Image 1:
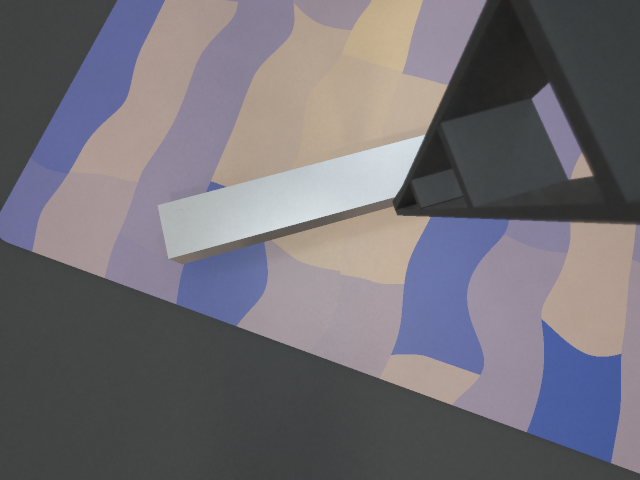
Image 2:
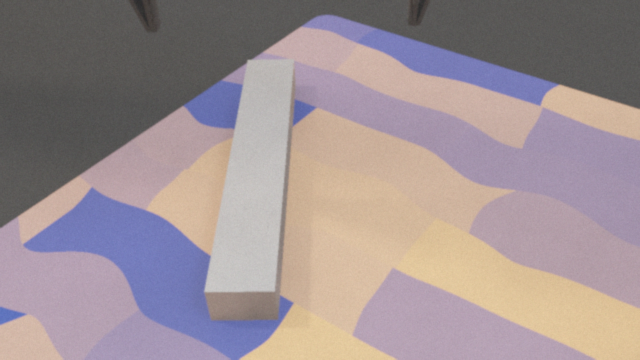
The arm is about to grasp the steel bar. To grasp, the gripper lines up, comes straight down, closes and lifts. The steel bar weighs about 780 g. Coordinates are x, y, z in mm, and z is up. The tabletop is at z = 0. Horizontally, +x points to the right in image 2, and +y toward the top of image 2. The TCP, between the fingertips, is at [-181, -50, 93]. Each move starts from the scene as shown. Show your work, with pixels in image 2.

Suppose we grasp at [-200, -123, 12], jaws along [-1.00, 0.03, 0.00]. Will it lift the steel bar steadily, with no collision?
Open fingertips: [121, 281] and [369, 283]
Their height above the table: 12 mm
Way in: clear.
The fingers overlap it by 7 mm from their tips.
Width at the pads: 28 mm
Once gripped, the pads press on it head-on.
Weight: about 780 g
Center of mass: [260, 165], 80 mm horizontally from the middle of where it's gripped
That's more twist than the pads can resist.
Answer: No

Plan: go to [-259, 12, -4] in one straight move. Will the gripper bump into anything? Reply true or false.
Path of the gripper's tip: [283, 24] to [169, 126]
Height above the table: 93 mm to -4 mm
After 106 mm, a finger hits the steel bar at [286, 102].
Answer: true

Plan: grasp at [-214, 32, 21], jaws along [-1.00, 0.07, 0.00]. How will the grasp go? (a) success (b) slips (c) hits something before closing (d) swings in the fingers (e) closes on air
Open fingertips: [156, 69] and [331, 71]
Their height above the table: 21 mm
Way in: clear.
Between the pads: nothing. They close 2 mm short of it.
Answer: e

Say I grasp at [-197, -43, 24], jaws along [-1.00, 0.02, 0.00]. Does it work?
Open fingertips: [157, 145] and [365, 143]
Their height above the table: 24 mm
Way in: clear.
Between the pads: nothing. They close 4 mm short of it.
Answer: No.

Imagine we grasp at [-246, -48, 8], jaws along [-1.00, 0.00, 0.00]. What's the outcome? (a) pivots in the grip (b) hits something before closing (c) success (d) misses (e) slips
Open fingertips: [68, 177] and [271, 173]
Their height above the table: 8 mm
Way in: a finger hits the steel bar at [272, 153].
Answer: b
